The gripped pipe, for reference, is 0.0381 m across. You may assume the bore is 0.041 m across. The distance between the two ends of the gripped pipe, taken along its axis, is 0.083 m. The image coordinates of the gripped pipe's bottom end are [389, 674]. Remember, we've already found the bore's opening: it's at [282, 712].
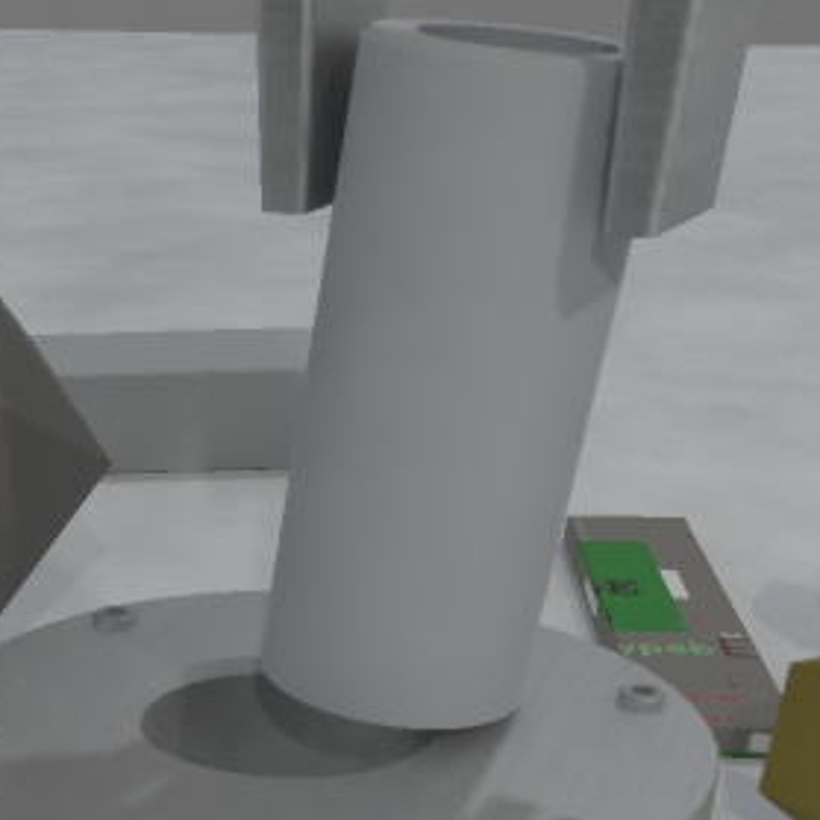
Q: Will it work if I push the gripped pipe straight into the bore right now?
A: Not yet. Tilt the gripped pipe's rear end 5° to the left, pivoting on its tip. Move the gripped pipe 14.8 mm to the left and 8.7 mm nearer to the camera. Then push it straight in.

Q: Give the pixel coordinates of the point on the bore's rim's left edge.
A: [141, 705]

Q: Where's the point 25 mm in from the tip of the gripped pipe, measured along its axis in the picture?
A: [423, 506]

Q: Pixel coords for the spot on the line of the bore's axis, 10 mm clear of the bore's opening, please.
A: [287, 646]

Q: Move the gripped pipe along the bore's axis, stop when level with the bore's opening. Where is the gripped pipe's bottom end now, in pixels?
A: [387, 695]
